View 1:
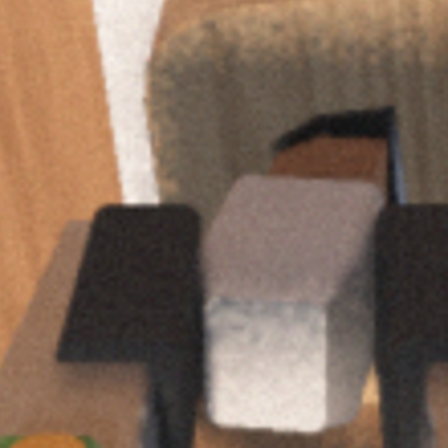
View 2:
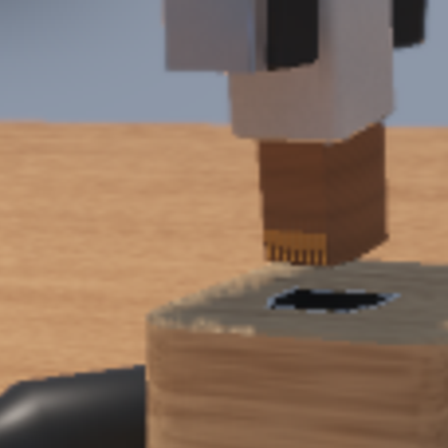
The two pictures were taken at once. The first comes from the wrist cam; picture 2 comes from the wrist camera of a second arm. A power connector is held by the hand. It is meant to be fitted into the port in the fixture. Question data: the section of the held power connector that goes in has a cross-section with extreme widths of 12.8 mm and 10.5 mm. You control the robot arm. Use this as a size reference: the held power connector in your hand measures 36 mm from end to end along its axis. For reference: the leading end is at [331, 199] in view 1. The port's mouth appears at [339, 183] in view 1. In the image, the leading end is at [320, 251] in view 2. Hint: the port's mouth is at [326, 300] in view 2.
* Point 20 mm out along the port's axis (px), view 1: [345, 260]
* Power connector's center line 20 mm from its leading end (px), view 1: [298, 282]
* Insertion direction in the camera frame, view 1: [0.00, -0.28, 0.96]
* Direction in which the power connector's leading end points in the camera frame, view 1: [0.16, -0.29, 0.94]
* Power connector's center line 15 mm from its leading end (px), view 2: [312, 123]
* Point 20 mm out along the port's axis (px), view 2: [330, 126]
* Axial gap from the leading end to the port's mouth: 5.9 mm
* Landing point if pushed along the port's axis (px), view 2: [319, 301]
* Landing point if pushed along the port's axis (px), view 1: [330, 178]
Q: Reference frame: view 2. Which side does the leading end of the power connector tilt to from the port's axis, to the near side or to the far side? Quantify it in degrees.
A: 8° to the far side
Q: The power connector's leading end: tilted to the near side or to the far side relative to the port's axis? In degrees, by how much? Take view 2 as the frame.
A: 8° to the far side
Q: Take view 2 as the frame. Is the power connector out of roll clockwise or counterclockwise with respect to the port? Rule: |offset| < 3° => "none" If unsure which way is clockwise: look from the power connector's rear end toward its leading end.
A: Clockwise
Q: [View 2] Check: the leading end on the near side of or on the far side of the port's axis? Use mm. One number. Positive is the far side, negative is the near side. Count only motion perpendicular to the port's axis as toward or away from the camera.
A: -0.5
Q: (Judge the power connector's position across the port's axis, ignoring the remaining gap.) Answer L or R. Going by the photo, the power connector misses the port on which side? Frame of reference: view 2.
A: L
